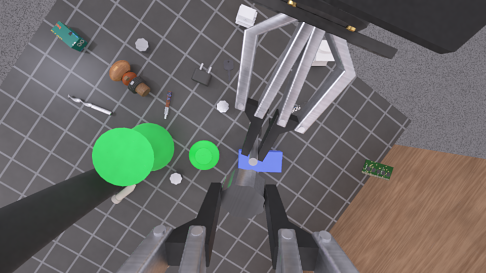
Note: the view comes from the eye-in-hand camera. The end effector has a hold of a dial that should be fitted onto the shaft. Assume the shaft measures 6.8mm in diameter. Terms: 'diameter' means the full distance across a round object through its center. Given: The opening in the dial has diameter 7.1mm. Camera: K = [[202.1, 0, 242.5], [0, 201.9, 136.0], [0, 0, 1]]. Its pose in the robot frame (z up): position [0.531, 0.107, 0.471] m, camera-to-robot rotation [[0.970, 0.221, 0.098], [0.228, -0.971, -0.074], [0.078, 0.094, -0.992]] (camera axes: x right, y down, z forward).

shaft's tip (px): (253, 161)
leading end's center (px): (245, 184)
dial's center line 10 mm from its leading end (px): (243, 196)
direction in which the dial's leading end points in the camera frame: [0.15, -0.47, 0.87]
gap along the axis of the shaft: 28 mm
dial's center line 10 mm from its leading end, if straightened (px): (244, 195)
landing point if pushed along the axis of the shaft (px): (248, 161)
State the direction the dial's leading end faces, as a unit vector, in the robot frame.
[0.13, 0.43, -0.90]
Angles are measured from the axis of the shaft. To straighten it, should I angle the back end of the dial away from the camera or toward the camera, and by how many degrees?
Toward the camera, 4.8 degrees
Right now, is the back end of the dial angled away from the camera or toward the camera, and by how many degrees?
Away from the camera, 4.8 degrees
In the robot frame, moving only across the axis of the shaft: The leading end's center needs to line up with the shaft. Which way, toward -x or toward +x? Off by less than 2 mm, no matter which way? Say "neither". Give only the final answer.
+x
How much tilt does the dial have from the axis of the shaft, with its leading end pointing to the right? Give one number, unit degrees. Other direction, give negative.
3.8
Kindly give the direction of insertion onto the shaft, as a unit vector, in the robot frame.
[0.08, 0.34, -0.94]
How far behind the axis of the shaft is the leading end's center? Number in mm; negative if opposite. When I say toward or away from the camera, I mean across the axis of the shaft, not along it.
0
